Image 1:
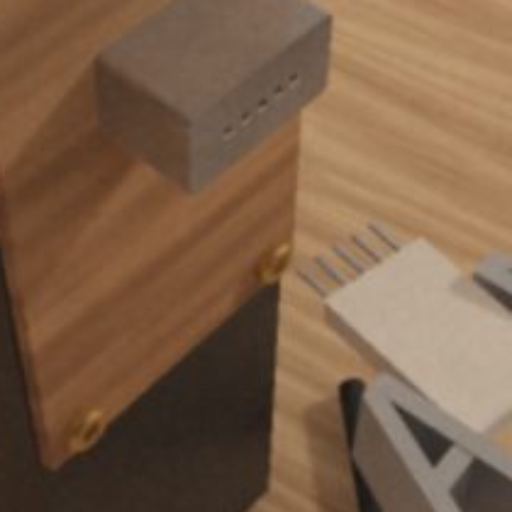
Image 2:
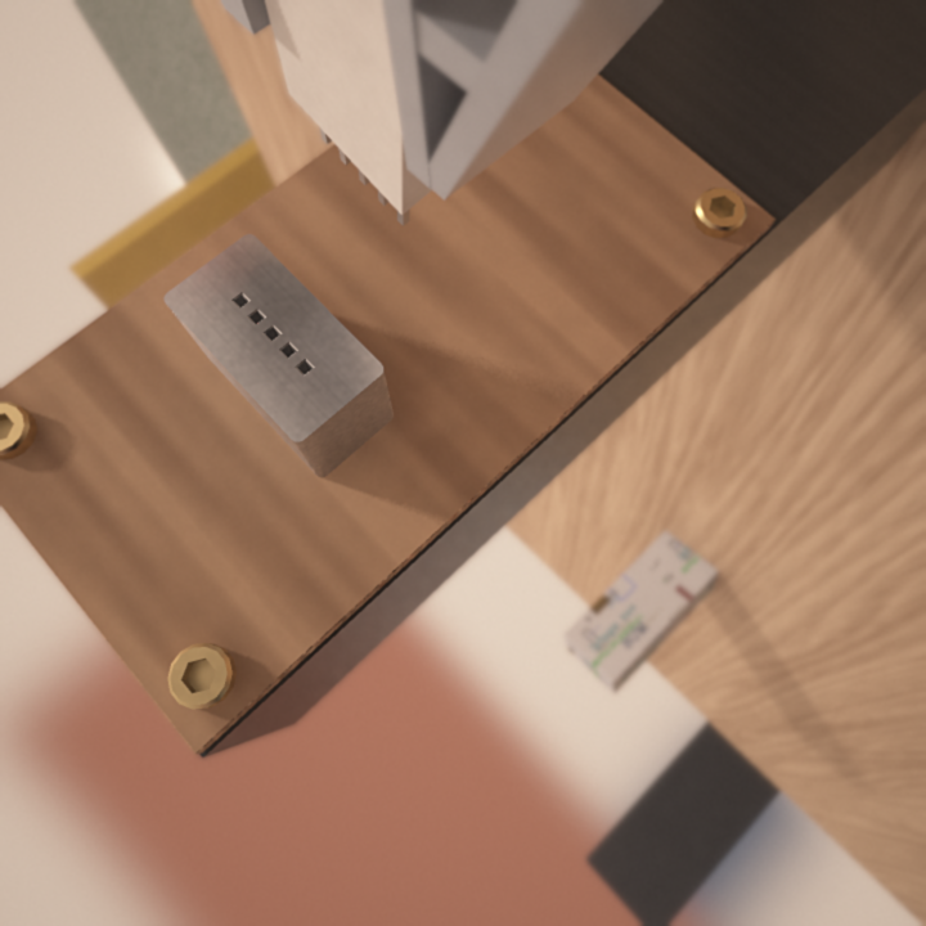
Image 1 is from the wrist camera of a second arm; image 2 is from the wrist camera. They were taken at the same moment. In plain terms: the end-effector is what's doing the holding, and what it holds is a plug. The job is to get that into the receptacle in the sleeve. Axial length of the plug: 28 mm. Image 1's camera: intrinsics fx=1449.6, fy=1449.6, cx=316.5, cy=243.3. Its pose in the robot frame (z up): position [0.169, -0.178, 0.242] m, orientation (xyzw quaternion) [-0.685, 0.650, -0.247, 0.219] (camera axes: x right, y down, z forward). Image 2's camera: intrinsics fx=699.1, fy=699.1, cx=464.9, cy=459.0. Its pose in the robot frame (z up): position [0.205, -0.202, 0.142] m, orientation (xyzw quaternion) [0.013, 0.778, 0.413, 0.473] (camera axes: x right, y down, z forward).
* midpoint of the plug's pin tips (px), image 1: (335,245)
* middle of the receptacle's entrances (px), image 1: (262,104)
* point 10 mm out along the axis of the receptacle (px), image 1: (336,153)
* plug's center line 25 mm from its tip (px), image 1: (498,390)
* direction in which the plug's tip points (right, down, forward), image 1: [-0.65, -0.58, 0.50]
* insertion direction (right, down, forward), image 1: [-0.76, -0.53, 0.37]
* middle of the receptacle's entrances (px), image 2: (272,333)
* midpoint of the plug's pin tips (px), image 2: (365,180)
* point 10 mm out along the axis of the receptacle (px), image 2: (244,280)
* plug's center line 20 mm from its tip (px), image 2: (348,13)
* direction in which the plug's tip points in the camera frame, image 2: [-0.09, 0.12, 0.99]
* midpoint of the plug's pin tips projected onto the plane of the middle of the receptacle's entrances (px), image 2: (377,249)
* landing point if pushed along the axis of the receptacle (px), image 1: (260,193)
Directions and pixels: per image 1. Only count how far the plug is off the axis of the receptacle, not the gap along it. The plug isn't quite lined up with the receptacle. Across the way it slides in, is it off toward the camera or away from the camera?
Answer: away
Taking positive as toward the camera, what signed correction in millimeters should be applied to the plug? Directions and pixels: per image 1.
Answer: +11.8 mm
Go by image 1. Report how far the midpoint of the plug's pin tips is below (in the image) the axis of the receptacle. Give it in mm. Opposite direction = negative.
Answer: 8.0
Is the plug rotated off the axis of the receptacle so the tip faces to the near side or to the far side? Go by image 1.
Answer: far side
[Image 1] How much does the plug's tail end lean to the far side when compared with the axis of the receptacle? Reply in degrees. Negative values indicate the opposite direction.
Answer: -8.5
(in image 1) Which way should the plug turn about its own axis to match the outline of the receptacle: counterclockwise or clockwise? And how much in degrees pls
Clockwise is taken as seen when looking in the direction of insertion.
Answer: 0.0°
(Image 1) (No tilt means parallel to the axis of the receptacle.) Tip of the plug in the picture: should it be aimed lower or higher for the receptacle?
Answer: lower
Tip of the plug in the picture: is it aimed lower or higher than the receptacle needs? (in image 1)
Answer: higher
